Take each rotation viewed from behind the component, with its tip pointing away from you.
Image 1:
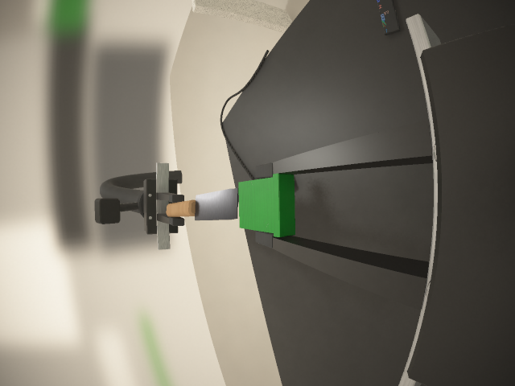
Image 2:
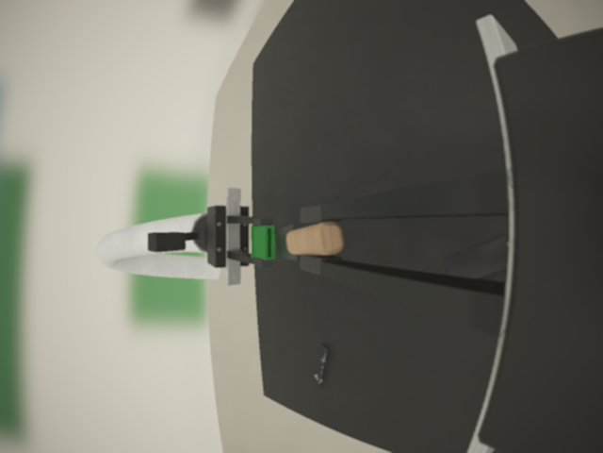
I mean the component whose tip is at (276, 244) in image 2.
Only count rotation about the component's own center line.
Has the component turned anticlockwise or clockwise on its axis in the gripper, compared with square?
anticlockwise

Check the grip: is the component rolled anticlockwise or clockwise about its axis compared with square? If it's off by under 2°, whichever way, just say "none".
anticlockwise

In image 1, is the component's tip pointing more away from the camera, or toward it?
toward

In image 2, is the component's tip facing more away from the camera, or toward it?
away
